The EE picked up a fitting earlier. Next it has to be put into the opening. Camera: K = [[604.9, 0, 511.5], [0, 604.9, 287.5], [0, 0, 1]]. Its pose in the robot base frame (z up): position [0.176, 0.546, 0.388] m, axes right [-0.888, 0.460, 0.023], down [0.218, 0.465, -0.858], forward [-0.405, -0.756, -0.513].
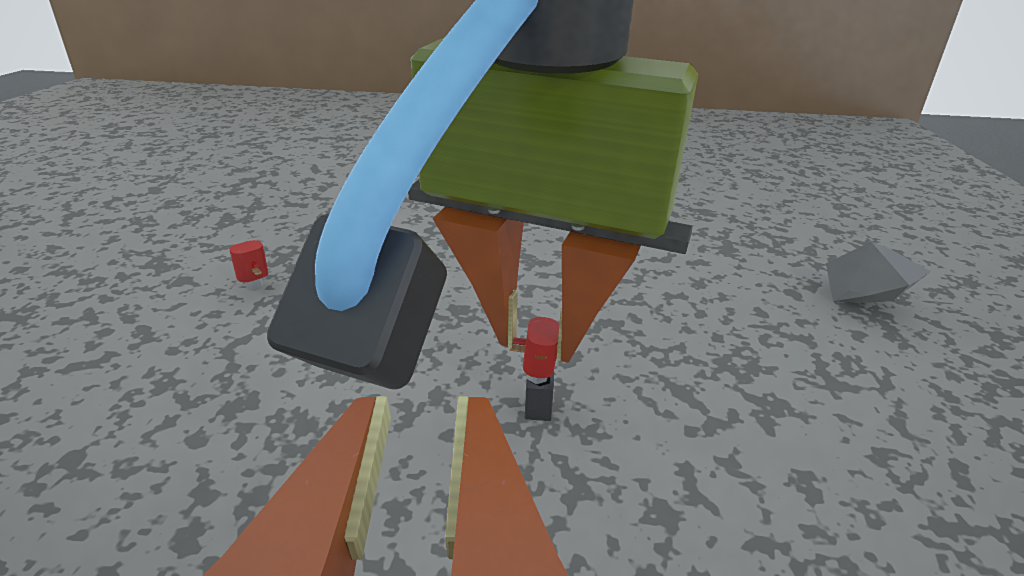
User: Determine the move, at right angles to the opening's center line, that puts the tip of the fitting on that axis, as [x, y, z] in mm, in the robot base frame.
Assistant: [-1.0, 1.7, 0.0]
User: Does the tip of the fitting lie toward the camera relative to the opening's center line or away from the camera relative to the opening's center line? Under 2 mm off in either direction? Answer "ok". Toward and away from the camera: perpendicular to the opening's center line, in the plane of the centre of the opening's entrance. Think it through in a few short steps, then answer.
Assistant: Bottom at [536, 376], opening at [540, 379]
Gap along the axis ≈ 0.7 mm
Pushed straight in, it lands at [536, 377]
Its miss has a component of 1.2 px away from the camera
Scale that way ≈ 1.32 px/mm
Offset = 1.2 / 1.32 = 0.9 mm
Final answer: ok
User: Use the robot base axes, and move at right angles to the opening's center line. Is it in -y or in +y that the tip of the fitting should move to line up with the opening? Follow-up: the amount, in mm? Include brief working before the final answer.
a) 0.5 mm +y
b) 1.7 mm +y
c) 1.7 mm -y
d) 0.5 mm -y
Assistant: Move right ≈ 1.8 mm, along [-0.85, 0.53, 0.00]
Move away from the camera ≈ -0.9 mm, along [-0.53, -0.85, 0.00]
y: 1.8 × 0.53 + -0.9 × -0.85 = 1.7 mm
Final answer: b
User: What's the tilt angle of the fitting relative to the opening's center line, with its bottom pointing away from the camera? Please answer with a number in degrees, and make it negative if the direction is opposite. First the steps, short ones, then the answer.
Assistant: Bottom at [536, 376]
20 mm back along its center line: [541, 346]
If it were straight, that would be at [538, 342]
The difference has a component of 2.7 px toward the camera
At about 1.27 px/mm, that's 2.7 / 1.27 = 2.1 mm
Its top leans asin(2.1 / 20) = 6° that way, so its bottom points away from the camera
Final answer: 6
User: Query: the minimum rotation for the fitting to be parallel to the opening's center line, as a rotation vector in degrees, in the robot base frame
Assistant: [7, 0, 0]
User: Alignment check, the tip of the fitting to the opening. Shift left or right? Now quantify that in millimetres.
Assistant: right, 1.8 mm
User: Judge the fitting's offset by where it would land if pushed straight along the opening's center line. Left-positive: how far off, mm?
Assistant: 1.8 mm
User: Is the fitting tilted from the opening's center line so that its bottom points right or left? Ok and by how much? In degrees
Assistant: left, 4°
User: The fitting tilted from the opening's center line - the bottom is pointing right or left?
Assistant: left
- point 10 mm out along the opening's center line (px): [541, 362]
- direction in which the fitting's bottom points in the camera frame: [-0.08, 0.79, 0.61]
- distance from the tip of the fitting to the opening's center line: 2.0 mm
